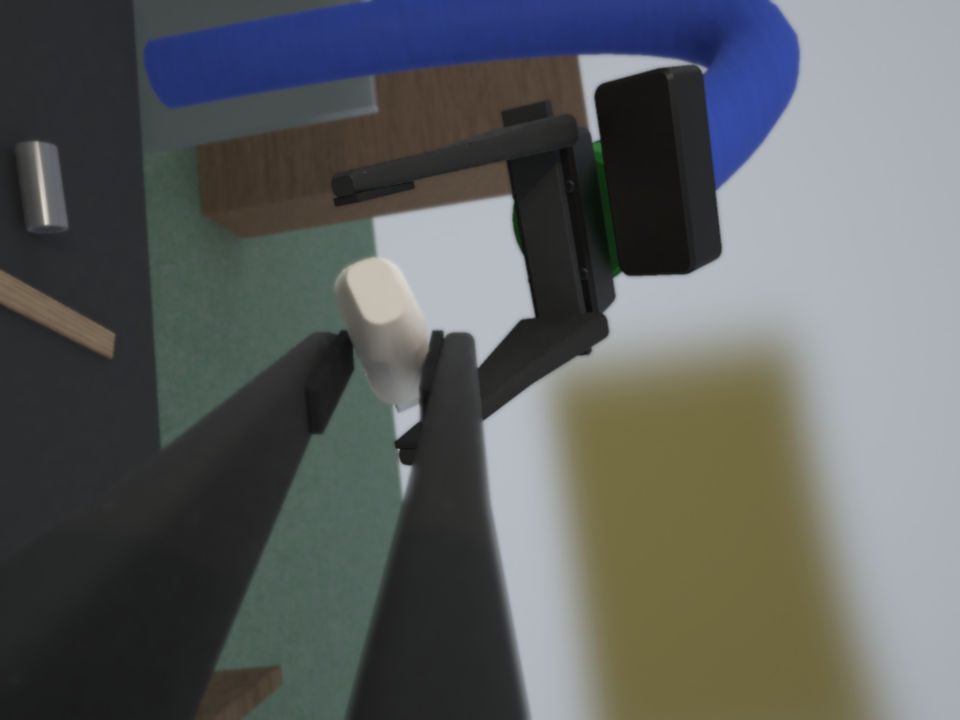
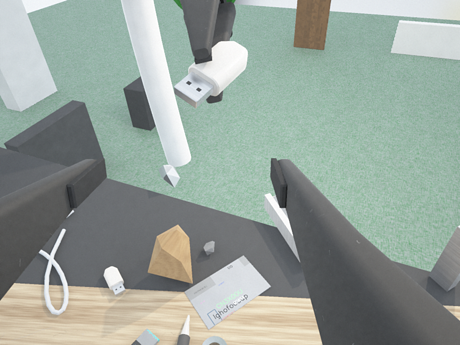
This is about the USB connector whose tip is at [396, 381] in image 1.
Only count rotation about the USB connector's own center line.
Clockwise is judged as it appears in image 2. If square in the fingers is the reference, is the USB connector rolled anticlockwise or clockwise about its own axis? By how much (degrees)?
clockwise, 26 deg
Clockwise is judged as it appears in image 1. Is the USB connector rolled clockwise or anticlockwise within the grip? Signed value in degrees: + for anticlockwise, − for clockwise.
26
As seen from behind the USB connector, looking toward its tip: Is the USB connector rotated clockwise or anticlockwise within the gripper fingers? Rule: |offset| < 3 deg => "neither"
anticlockwise
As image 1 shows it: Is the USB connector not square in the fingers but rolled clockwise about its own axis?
no
